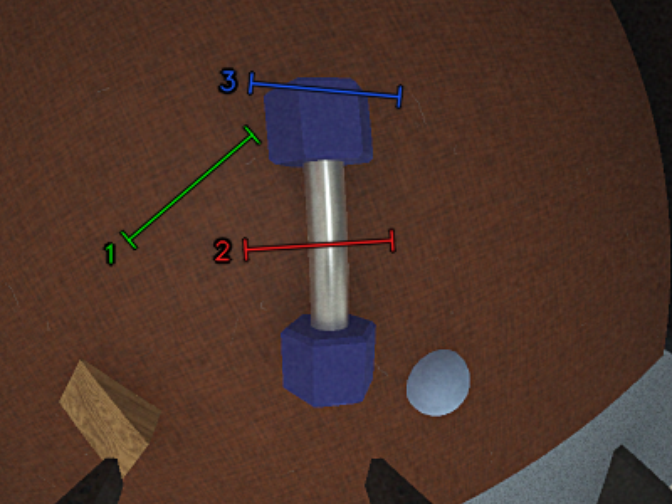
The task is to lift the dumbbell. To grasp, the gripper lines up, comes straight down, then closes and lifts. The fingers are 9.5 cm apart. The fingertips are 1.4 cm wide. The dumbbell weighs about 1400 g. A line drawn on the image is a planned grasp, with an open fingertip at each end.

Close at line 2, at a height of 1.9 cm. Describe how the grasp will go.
It's held firmly, and lifts cleanly.
